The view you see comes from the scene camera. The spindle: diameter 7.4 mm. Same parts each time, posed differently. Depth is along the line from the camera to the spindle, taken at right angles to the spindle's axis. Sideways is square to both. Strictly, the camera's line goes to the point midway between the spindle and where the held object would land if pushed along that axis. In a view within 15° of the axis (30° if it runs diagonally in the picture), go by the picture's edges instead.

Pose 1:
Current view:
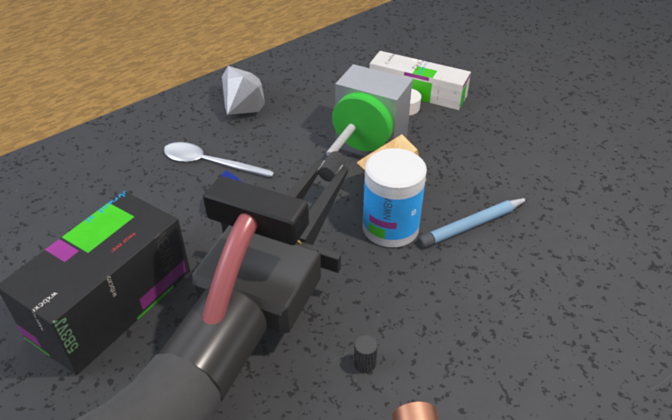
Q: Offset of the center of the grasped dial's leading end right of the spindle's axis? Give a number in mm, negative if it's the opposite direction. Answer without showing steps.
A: 7.4
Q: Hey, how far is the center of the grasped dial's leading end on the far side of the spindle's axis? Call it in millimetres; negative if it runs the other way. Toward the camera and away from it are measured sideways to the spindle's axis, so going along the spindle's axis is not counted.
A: -7.4
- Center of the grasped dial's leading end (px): [337, 158]

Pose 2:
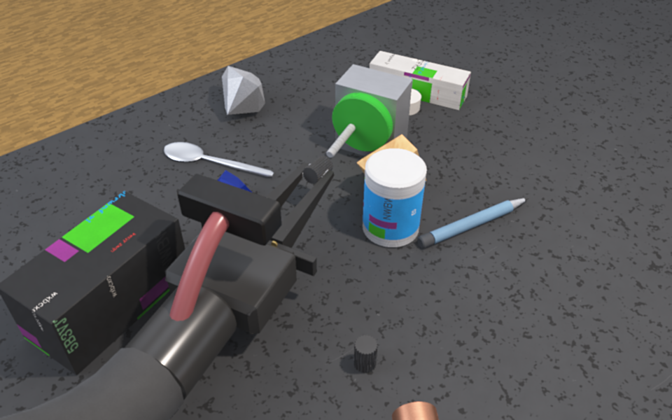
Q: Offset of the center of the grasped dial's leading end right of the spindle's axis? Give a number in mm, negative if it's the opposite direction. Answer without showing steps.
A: 2.1
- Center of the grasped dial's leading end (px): [325, 163]

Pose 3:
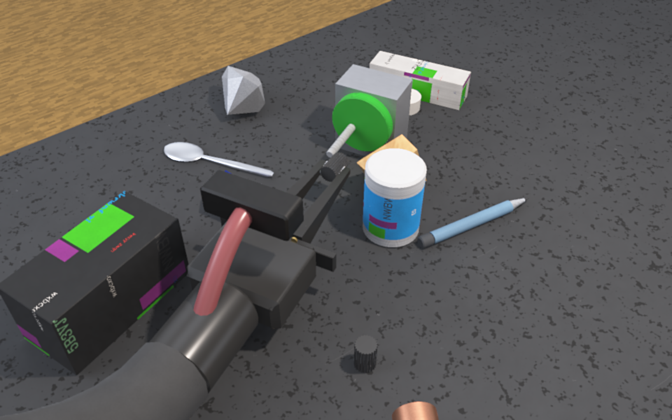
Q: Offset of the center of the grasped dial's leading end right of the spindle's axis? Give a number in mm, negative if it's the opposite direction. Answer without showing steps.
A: 10.6
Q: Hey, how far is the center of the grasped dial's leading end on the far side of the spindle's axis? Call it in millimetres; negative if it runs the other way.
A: -5.9
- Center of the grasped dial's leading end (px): [341, 159]

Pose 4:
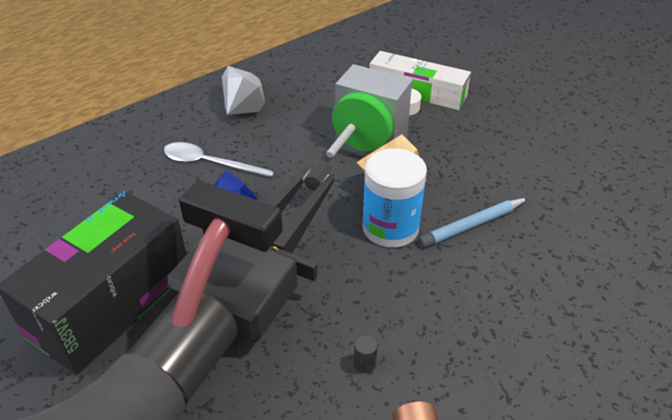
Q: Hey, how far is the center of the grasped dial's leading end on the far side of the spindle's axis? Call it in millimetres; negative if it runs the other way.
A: 3.8
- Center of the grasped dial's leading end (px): [322, 166]

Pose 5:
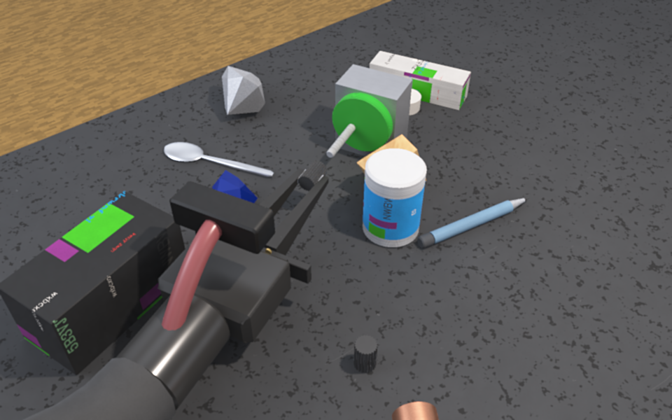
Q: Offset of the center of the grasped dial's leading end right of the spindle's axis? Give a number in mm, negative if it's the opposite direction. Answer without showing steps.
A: 0.0
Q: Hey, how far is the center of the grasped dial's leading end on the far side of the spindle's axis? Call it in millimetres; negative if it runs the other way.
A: 0.0
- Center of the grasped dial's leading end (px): [319, 167]

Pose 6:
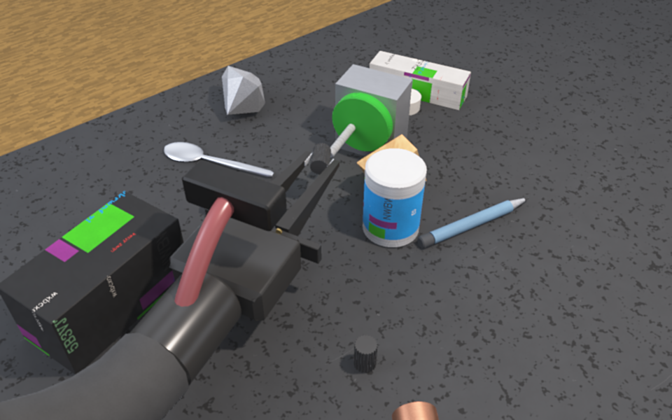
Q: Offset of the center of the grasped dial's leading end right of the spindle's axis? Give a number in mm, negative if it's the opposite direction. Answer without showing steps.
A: -7.7
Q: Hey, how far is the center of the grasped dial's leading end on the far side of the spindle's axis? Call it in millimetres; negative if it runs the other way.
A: -5.5
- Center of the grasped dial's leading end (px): [322, 150]

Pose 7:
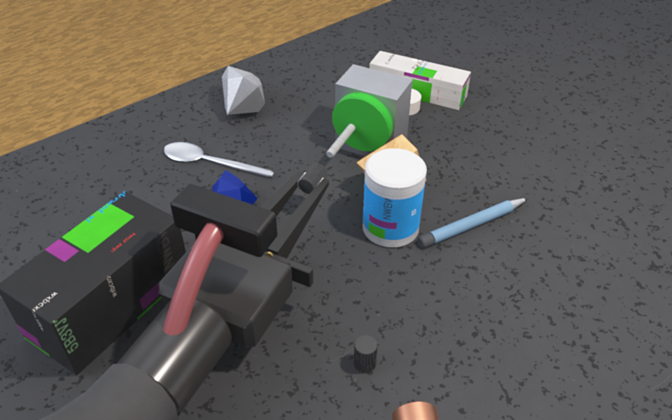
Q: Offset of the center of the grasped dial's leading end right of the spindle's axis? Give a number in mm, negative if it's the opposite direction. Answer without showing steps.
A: 1.9
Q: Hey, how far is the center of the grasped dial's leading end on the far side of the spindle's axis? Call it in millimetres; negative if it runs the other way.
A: -2.5
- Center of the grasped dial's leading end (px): [319, 170]

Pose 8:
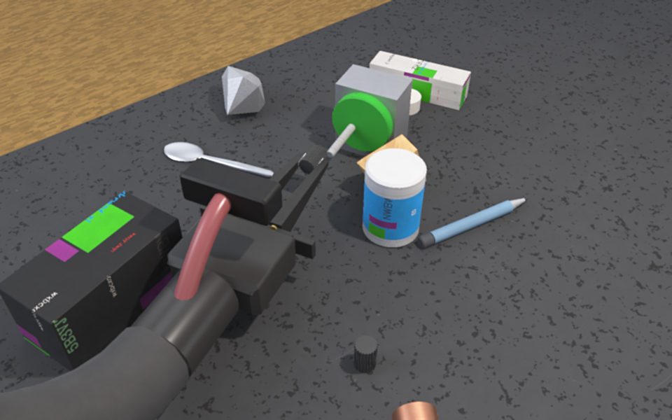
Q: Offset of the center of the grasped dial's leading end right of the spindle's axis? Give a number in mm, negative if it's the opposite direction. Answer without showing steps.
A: -8.6
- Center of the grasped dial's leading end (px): [319, 151]
